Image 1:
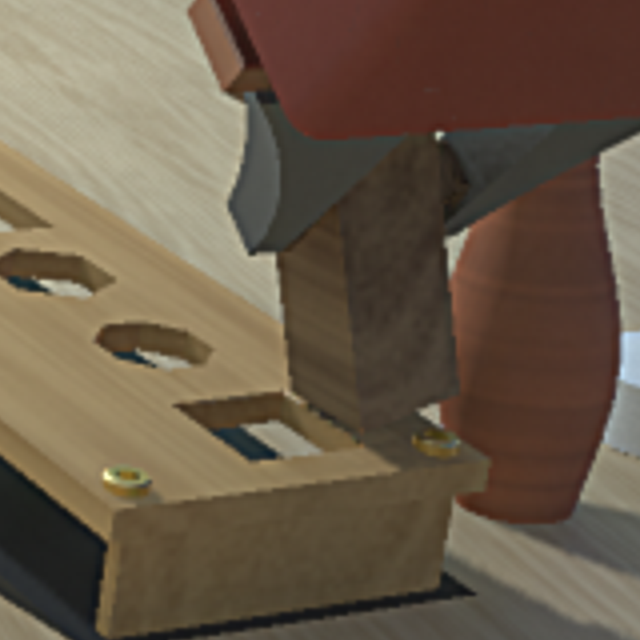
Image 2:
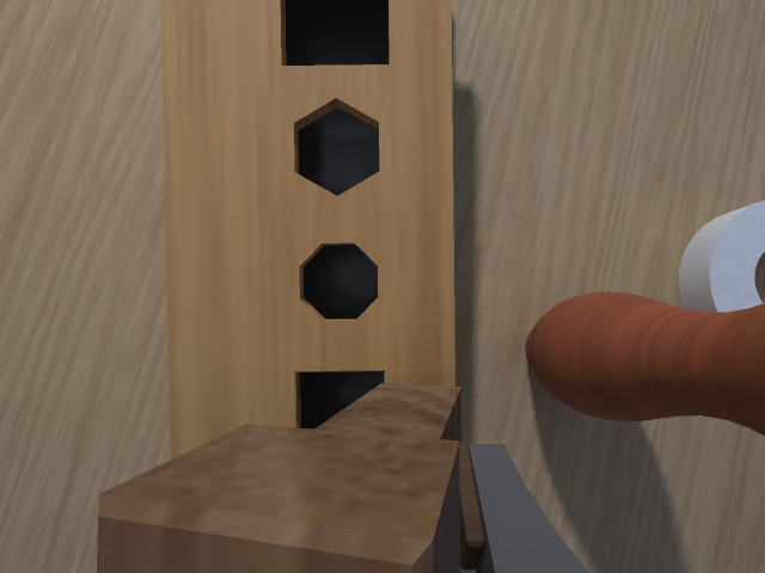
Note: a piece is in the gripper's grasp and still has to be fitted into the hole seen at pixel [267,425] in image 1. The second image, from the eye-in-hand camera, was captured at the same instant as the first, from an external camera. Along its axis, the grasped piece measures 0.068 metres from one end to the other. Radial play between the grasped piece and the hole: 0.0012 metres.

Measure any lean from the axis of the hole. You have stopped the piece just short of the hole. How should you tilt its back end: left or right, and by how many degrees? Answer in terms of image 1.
Right, 14°
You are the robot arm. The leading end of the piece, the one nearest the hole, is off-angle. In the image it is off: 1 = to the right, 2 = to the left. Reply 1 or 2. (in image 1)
1
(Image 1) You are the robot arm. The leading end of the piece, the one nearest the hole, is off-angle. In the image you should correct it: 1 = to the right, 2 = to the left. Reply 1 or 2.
2
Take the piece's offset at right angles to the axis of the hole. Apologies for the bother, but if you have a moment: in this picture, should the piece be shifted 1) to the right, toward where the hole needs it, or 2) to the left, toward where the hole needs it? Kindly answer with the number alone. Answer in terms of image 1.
2
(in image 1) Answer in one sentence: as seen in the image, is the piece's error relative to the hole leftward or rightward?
Its error is rightward.
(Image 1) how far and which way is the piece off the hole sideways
14.1 mm right
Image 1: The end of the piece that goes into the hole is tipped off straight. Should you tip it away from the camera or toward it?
toward
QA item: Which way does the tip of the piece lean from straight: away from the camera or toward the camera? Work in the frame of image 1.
The tip leans 7° away from the camera.
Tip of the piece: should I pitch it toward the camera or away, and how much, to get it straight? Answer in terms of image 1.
Toward, 7°
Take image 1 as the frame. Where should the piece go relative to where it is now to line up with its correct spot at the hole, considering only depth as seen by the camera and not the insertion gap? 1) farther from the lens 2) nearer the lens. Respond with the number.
2
